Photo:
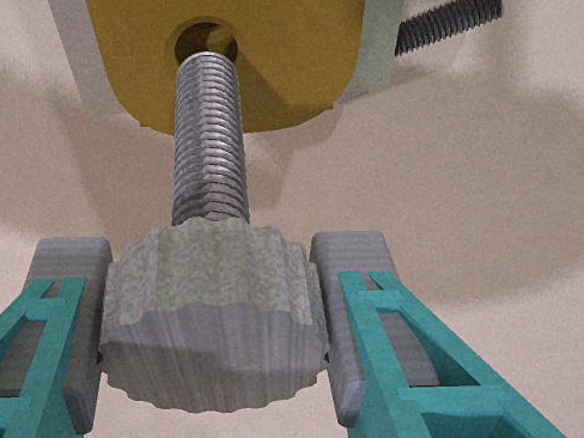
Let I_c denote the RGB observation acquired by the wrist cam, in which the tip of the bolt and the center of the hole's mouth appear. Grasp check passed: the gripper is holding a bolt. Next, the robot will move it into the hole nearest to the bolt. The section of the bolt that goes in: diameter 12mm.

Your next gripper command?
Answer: It's lined up and straight, so slide it straight in.
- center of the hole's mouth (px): (206, 57)
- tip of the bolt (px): (207, 78)
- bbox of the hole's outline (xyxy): [174, 26, 238, 85]
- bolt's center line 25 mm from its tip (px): (209, 168)
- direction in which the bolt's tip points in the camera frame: [-0.02, -0.81, 0.59]
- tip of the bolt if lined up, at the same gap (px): (206, 77)
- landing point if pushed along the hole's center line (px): (206, 58)
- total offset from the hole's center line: 0 mm
